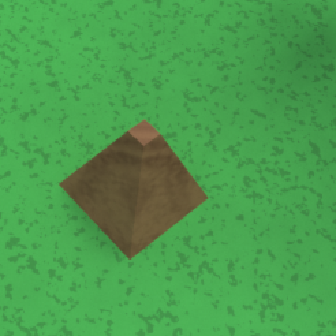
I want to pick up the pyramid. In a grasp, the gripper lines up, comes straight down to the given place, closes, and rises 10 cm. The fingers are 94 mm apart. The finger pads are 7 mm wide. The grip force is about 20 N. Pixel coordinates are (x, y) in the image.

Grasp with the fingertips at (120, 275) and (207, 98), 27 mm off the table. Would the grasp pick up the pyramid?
No
